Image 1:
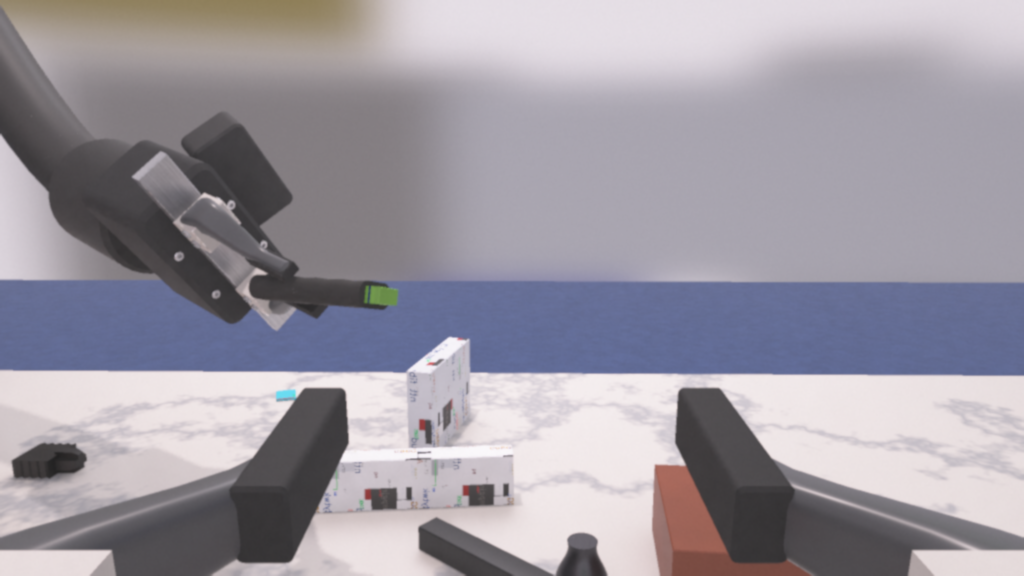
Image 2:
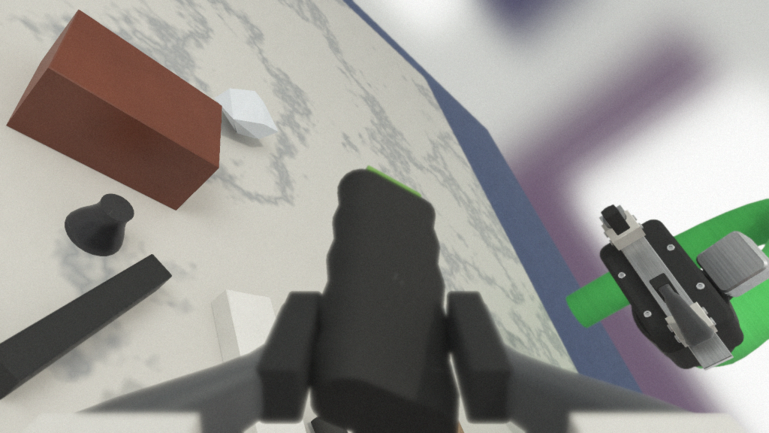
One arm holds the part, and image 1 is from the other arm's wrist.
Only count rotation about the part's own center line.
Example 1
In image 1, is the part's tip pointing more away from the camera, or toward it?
toward
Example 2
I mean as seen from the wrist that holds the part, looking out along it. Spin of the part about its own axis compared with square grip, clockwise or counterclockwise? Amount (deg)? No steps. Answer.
31.9 degrees clockwise
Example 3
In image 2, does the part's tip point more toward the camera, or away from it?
away
